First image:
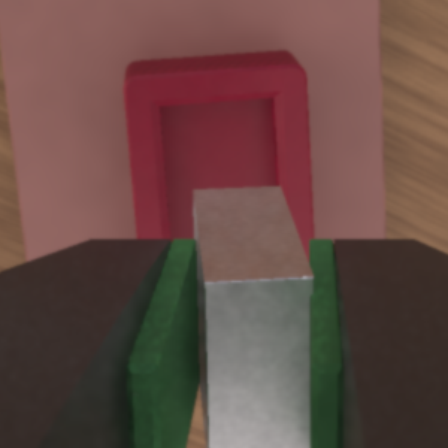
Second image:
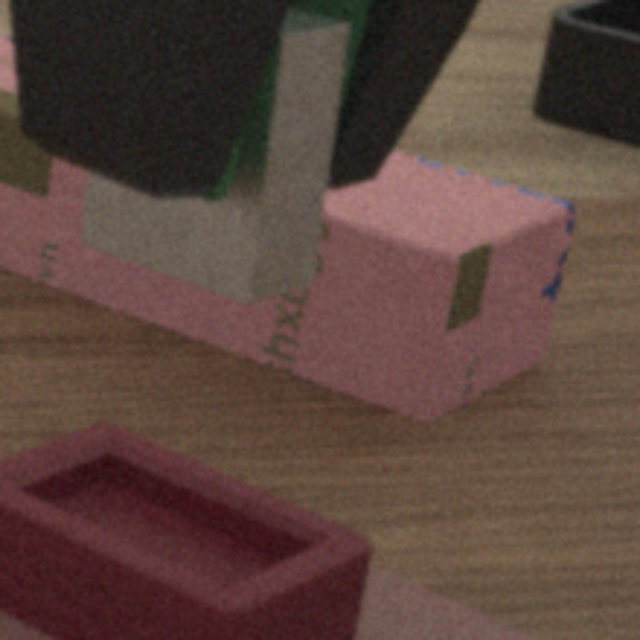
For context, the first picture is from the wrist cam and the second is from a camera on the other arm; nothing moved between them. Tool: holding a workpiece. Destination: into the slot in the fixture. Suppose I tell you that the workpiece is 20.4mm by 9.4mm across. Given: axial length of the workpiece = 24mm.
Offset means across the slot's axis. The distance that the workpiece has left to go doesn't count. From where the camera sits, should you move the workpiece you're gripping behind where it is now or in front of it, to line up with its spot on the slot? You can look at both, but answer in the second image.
In front
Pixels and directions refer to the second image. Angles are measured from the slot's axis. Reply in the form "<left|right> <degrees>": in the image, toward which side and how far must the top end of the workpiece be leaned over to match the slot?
right 1.7
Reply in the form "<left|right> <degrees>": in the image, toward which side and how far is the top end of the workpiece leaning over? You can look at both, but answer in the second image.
left 1.7
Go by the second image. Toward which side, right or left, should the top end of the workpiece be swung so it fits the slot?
right
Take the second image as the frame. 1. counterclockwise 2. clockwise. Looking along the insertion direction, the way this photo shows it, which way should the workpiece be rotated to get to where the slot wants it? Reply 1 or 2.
1
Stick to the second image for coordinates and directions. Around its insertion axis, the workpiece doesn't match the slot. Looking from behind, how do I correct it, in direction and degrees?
Counter-clockwise by 2.6°
